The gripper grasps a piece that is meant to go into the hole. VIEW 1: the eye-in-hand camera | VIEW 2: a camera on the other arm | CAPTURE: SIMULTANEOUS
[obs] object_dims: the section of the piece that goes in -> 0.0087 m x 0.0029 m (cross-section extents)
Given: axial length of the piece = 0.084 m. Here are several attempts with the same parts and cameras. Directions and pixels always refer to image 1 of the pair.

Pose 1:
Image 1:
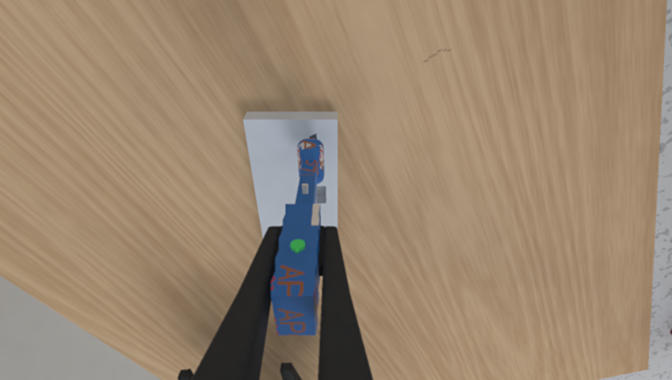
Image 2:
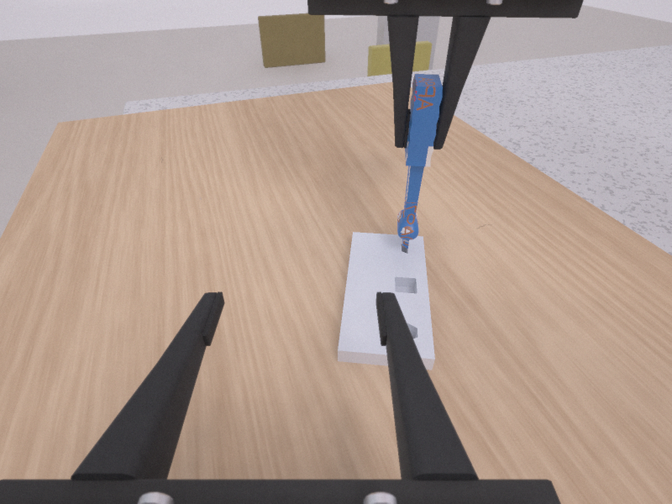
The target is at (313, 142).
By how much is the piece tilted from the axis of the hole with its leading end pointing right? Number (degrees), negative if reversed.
0

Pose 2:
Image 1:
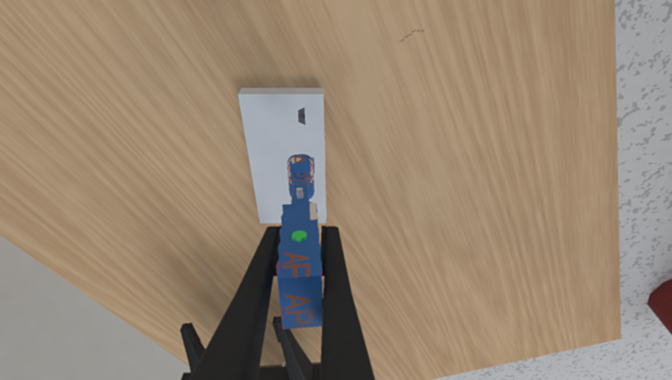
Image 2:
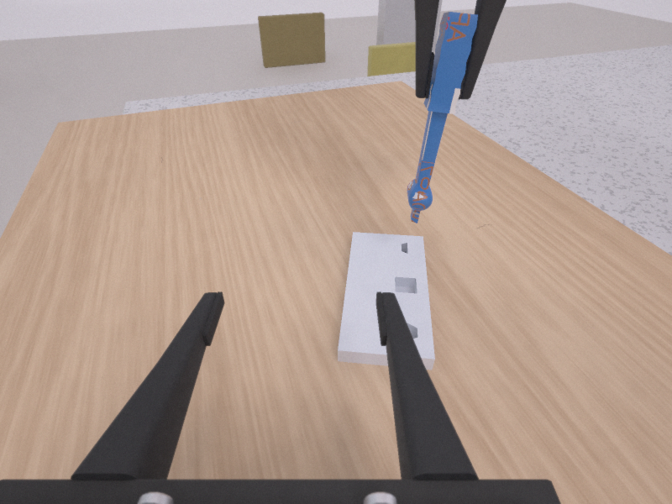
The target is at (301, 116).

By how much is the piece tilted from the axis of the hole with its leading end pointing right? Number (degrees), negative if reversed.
-3

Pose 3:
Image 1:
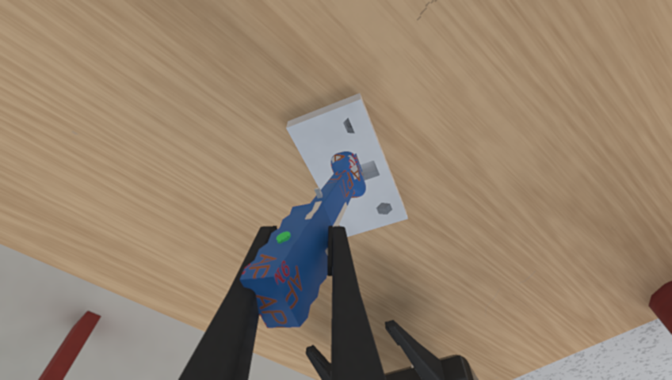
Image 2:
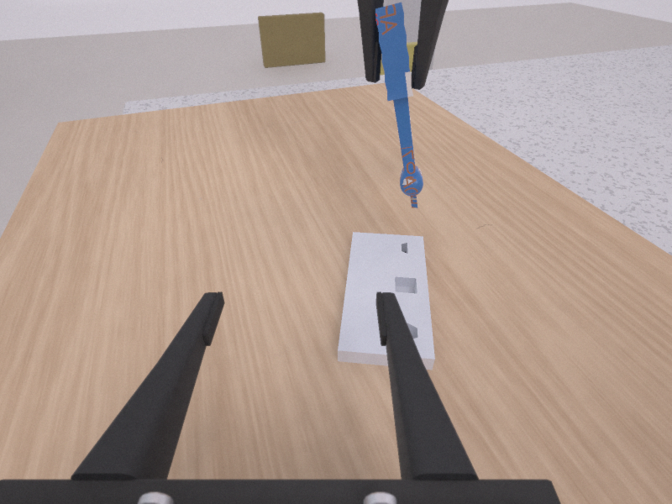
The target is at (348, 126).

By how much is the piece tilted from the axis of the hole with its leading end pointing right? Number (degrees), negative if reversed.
16

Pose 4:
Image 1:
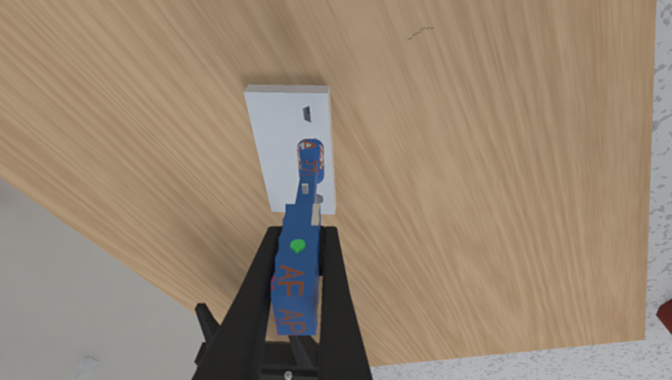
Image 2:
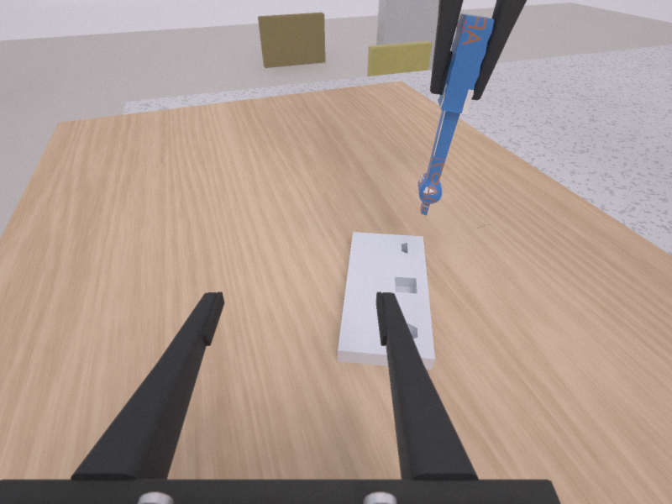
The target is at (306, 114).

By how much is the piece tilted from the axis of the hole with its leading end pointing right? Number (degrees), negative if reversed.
-4
